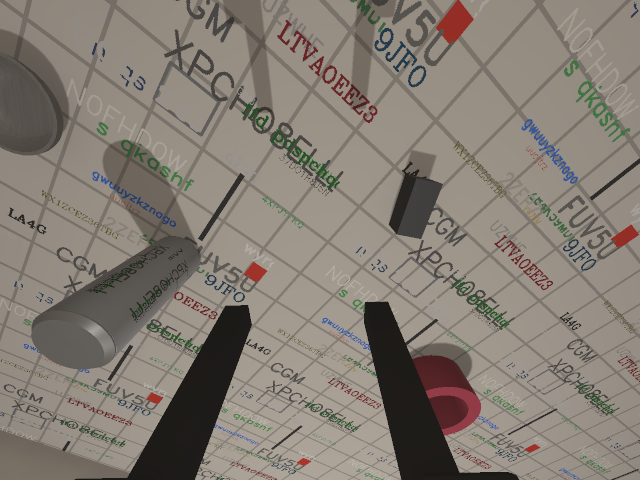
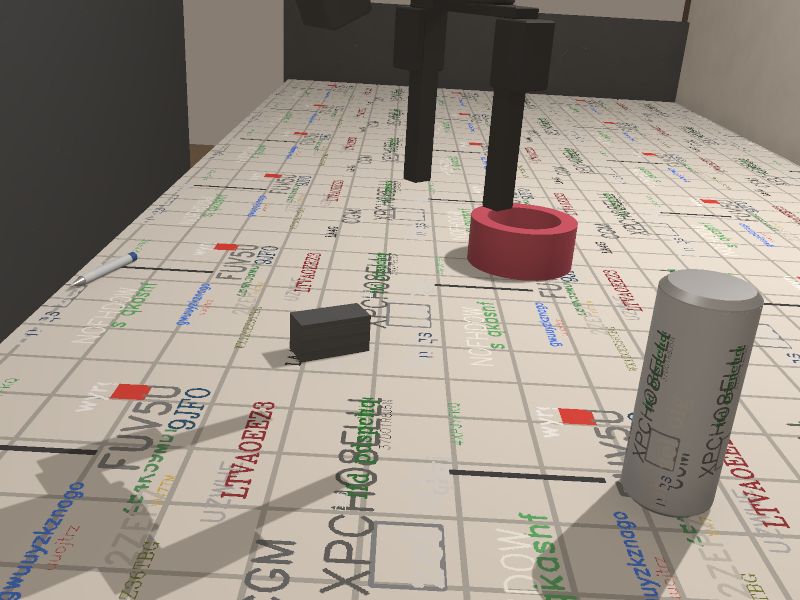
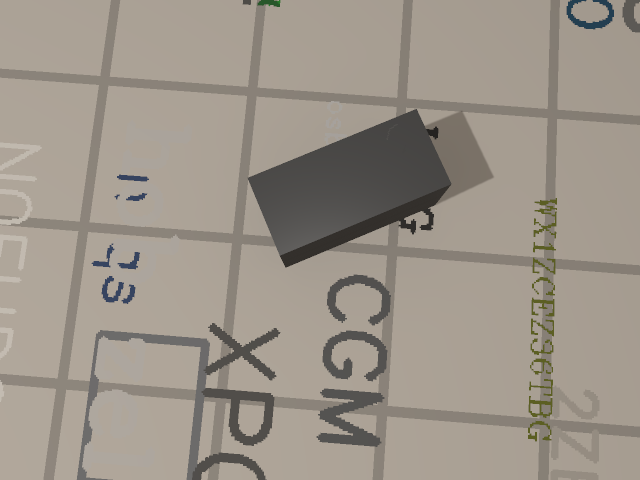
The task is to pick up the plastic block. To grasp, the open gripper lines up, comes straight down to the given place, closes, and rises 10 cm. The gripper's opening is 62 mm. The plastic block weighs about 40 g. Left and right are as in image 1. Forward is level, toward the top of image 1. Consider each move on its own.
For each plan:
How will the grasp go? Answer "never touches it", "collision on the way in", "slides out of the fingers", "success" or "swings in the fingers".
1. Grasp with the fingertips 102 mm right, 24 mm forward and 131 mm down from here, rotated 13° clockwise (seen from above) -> success
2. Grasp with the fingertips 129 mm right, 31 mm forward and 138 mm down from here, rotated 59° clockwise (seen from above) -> slides out of the fingers
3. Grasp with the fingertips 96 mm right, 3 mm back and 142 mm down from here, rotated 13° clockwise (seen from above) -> success
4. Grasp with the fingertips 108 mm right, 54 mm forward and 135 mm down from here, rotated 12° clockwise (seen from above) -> success
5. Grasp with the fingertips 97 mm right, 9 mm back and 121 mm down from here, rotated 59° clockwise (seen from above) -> slides out of the fingers
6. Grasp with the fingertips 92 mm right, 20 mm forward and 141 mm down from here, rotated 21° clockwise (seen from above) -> success
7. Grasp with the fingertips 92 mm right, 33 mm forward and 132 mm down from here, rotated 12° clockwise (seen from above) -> success
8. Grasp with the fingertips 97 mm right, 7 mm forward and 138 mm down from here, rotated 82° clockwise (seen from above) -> collision on the way in
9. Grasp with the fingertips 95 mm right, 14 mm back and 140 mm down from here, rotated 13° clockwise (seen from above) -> never touches it
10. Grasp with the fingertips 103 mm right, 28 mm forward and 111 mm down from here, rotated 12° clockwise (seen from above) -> never touches it
